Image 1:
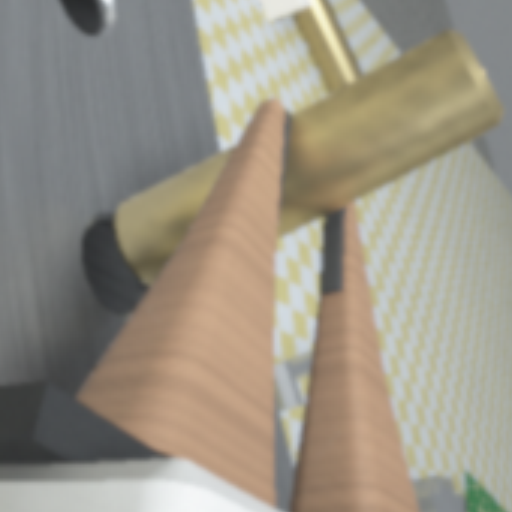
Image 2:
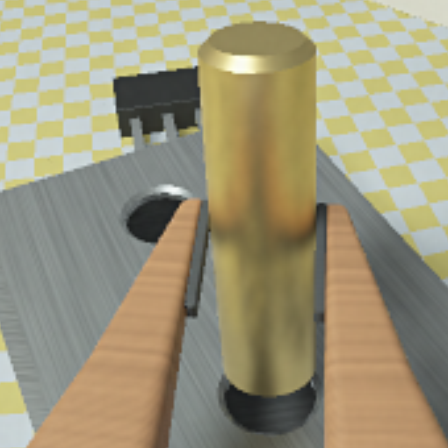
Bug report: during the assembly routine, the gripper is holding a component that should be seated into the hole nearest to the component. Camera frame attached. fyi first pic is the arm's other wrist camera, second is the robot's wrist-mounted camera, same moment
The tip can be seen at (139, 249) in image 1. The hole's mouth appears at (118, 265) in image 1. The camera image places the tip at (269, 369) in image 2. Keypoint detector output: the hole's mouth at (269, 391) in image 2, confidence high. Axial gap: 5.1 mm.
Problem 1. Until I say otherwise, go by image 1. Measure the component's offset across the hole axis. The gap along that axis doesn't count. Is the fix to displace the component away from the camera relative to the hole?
No

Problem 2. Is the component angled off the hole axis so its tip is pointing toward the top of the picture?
no

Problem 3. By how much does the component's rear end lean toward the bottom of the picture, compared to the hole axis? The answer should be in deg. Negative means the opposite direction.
-7

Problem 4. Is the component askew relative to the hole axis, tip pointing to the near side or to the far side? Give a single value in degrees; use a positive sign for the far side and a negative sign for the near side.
-6

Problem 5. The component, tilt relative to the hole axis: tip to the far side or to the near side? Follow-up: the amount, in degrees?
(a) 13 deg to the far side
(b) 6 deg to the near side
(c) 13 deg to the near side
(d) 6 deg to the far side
b
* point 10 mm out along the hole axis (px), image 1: (156, 254)
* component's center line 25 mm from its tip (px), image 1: (239, 200)
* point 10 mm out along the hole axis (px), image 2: (268, 367)
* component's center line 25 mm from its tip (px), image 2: (265, 284)
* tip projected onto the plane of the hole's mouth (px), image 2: (270, 381)
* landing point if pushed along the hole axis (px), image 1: (121, 254)

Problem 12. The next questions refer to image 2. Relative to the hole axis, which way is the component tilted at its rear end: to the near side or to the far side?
far side

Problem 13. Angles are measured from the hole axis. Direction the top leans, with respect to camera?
Away from the camera.
